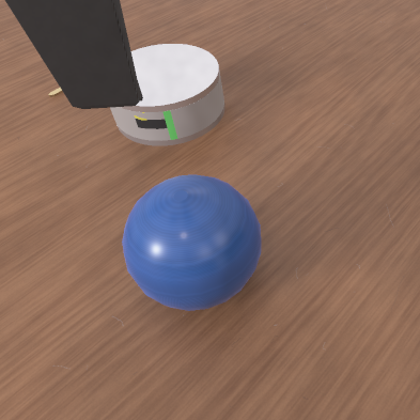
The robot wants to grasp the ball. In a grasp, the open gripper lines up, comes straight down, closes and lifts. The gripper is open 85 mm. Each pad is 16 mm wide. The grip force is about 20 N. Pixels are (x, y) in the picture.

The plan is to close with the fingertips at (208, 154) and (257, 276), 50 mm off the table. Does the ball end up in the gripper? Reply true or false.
false
